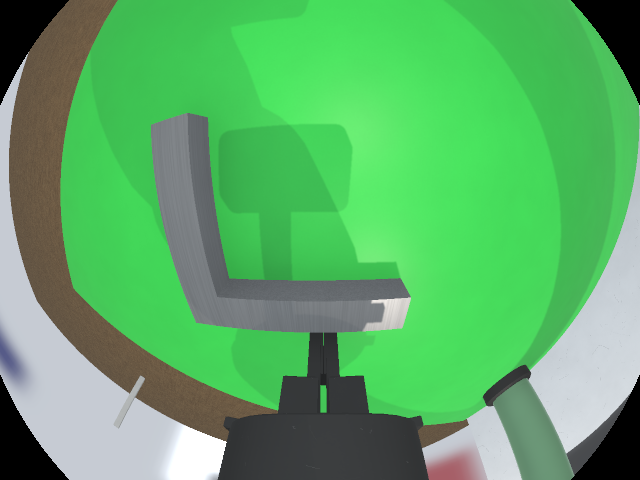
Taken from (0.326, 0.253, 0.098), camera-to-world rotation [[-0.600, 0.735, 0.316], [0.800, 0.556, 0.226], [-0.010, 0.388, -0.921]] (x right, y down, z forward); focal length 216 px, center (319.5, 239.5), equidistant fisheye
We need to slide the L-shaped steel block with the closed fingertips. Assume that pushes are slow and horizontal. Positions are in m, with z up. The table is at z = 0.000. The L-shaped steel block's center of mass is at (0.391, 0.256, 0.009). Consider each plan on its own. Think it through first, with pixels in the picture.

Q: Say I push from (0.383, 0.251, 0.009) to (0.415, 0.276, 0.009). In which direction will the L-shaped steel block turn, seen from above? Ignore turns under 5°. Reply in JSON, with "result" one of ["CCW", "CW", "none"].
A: Center of mass: (248, 268)
Path: (247, 252) to (260, 315)
Looking along the push, its line passes 0.001 m left of the center of mass.
That leaves almost no lever to turn it.
Answer: {"result": "none"}

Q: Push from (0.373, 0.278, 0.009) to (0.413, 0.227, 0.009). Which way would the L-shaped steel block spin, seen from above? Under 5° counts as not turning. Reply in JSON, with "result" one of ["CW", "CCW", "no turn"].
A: Center of mass: (248, 268)
Path: (305, 269) to (189, 266)
The line of the push goes through the center of mass.
That leaves almost no lever to turn it.
Answer: {"result": "no turn"}

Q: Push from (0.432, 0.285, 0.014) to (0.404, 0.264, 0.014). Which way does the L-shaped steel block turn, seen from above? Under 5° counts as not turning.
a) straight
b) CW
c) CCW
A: Center of mass: (248, 268)
Path: (259, 342) to (247, 298)
Looking along the push, its line passes 0.002 m left of the center of mass.
That leaves almost no lever to turn it.
Answer: a

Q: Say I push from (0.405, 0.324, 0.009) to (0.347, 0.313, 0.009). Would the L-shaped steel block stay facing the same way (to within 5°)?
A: Center of mass: (248, 268)
Path: (336, 340) to (392, 268)
Looking along the push, its line passes 0.064 m right of the center of mass.
Pushing on the right turns it counterclockwise.
Answer: No

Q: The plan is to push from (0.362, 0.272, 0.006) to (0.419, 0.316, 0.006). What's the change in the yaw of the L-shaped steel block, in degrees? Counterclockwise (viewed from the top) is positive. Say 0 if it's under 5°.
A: Center of mass: (248, 268)
Path: (308, 242) to (313, 345)
Looking along the push, its line passes 0.030 m left of the center of mass.
Pushing on the left turns it clockwise.
Answer: -29
